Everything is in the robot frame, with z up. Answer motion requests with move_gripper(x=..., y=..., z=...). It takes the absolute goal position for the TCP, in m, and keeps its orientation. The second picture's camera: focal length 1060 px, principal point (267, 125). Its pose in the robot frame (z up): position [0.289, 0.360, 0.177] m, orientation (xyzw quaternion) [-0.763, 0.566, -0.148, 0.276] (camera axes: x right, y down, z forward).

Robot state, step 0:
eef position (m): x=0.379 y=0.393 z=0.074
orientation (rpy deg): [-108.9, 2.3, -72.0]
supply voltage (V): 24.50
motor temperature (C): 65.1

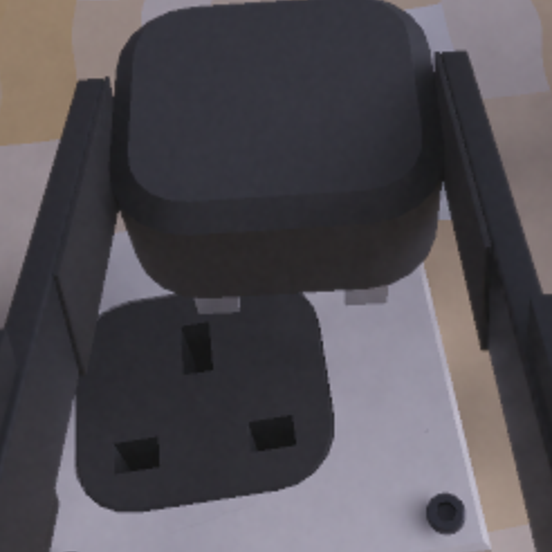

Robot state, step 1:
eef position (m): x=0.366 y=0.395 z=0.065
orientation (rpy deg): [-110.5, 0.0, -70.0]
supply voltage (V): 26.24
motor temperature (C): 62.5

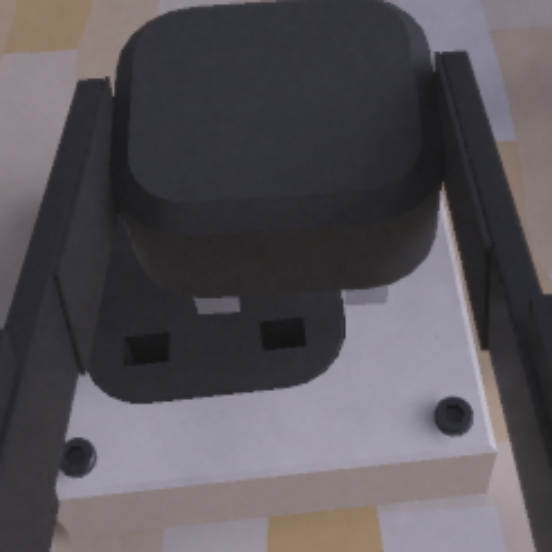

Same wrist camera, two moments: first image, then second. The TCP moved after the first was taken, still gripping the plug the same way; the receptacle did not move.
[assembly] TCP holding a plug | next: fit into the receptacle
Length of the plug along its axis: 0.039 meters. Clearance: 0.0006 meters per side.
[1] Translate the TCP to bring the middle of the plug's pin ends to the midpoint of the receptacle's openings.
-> move_gripper(x=0.361, y=0.408, z=0.053)
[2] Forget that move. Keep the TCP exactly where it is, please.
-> move_gripper(x=0.366, y=0.395, z=0.065)
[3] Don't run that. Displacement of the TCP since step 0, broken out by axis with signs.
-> x=-0.013 y=0.002 z=-0.009
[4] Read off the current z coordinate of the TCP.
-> 0.065
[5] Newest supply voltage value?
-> 26.24 V
